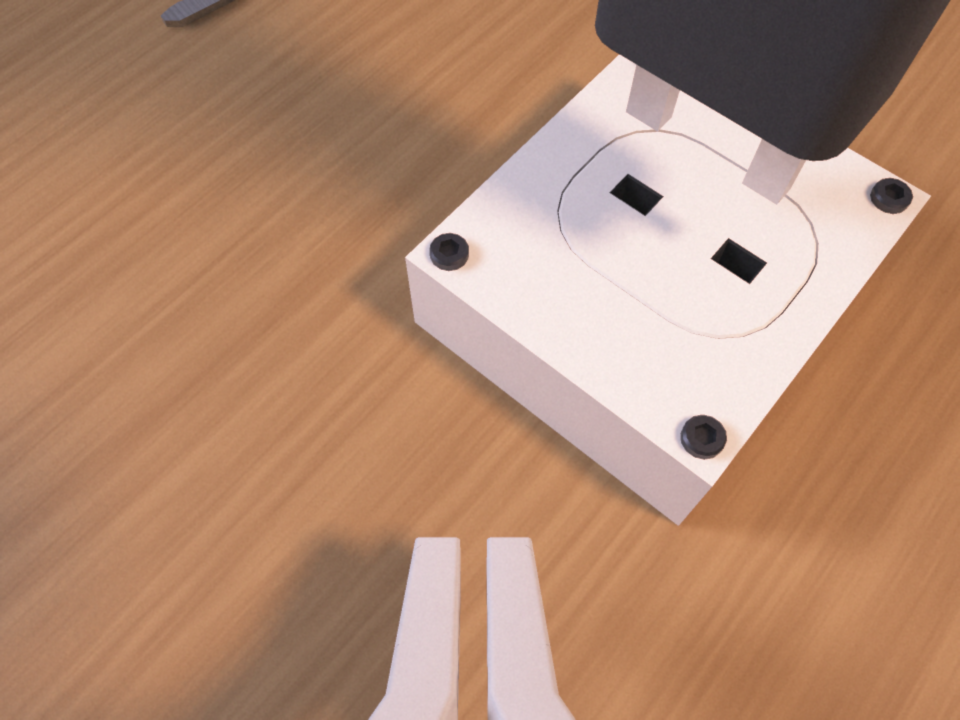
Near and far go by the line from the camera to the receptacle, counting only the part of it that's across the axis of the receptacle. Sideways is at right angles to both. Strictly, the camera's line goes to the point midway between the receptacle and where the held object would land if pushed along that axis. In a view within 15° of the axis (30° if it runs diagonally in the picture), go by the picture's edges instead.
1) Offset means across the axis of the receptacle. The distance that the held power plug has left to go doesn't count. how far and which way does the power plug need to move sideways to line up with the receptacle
2 mm right

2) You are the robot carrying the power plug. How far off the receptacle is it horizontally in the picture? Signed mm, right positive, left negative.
-2 mm

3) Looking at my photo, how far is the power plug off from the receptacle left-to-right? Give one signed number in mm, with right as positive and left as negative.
-2 mm
